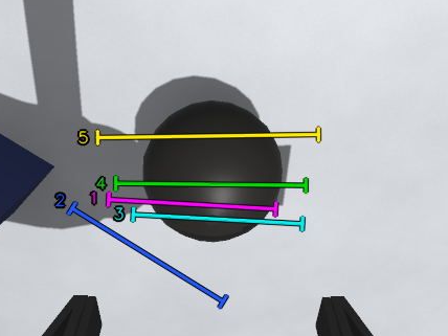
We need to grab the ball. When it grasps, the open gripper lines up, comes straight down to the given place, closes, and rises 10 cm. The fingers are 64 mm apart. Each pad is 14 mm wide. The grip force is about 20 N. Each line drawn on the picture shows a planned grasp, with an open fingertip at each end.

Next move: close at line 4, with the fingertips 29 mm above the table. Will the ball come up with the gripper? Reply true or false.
true
